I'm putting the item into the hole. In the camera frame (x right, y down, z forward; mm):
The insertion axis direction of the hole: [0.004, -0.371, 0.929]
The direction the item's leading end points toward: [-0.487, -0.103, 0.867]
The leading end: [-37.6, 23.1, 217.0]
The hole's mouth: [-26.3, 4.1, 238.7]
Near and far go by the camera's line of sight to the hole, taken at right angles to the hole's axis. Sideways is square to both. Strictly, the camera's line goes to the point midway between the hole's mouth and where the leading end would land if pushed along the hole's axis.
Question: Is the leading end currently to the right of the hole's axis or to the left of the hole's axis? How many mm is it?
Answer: 8 mm left
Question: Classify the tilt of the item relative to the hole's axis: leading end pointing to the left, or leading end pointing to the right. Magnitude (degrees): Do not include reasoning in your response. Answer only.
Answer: 23 degrees left
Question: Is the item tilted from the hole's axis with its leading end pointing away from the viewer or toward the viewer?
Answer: Away
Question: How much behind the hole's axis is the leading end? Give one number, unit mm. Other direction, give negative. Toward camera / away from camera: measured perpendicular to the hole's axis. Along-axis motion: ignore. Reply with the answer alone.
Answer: 13
